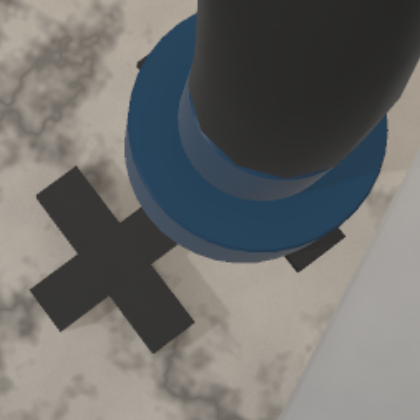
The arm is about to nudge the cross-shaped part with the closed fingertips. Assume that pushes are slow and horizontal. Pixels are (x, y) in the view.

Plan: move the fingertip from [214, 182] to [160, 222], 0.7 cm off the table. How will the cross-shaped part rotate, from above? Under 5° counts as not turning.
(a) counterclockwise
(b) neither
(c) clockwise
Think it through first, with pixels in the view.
In the view, it goes mostly left.
The center of mass is at [114, 259].
The push's line passes through the center of mass.
Pushing left, through the center of mass, slides it with almost no turn.
Answer: b
